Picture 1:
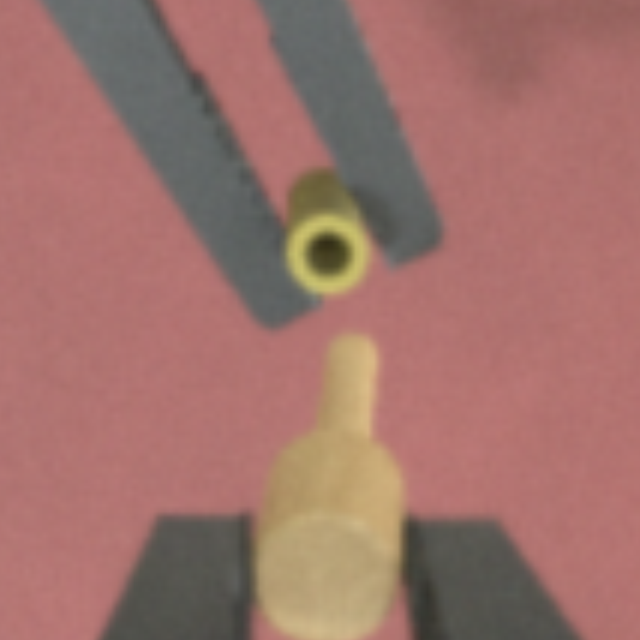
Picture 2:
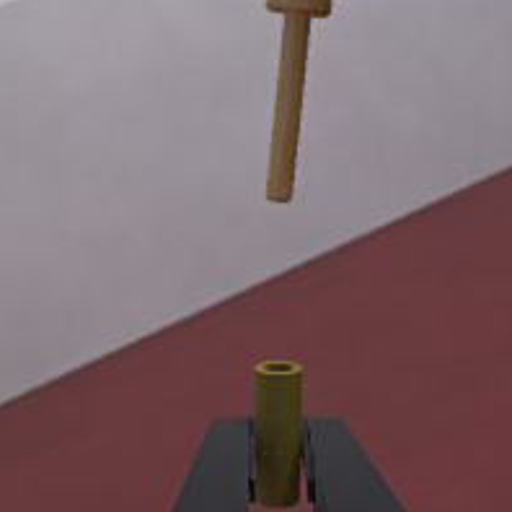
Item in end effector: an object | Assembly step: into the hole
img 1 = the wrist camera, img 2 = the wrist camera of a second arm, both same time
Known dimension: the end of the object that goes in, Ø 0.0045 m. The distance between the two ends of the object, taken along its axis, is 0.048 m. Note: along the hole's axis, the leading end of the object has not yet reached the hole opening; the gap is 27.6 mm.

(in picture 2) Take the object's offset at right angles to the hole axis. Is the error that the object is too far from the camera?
Yes
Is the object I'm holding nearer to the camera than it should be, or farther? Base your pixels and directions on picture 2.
It's farther than it should be.
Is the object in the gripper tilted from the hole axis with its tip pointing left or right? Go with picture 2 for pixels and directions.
Left
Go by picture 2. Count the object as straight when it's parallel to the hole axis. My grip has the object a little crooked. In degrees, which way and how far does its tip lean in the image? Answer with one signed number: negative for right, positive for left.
5.7°
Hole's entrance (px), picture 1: [328, 254]
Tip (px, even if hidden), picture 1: [352, 354]
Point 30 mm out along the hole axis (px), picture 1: [336, 335]
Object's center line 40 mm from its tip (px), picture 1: [329, 537]
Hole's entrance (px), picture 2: [278, 367]
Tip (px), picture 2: [278, 201]
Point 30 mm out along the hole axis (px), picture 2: [279, 189]
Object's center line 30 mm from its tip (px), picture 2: [297, 20]
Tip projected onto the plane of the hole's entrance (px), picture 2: [277, 362]
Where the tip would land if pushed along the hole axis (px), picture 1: [342, 278]
